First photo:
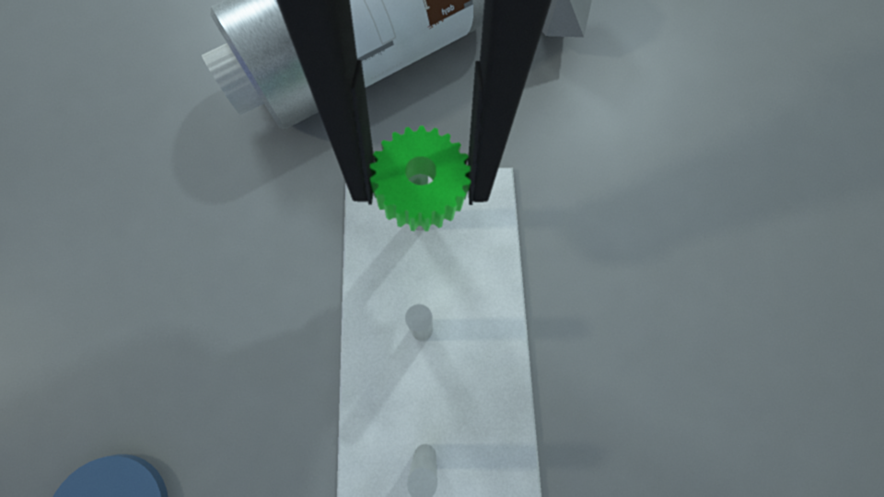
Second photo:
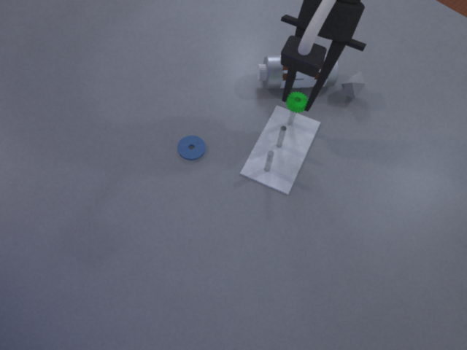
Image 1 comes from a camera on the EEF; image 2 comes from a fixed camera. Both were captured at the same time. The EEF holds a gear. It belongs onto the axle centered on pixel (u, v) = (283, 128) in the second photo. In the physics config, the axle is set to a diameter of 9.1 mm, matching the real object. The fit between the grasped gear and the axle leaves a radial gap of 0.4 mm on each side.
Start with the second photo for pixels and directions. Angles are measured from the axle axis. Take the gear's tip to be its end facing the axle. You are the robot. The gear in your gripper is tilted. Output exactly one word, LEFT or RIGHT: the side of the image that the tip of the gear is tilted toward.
LEFT
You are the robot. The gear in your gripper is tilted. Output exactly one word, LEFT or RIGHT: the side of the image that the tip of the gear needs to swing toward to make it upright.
RIGHT
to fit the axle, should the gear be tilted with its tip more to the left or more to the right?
right
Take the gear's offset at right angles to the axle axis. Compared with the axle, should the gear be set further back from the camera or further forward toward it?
Further forward
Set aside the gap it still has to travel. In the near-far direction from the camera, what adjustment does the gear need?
Move it nearer the camera.
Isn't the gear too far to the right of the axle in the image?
Yes
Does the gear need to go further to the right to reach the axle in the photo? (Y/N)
N
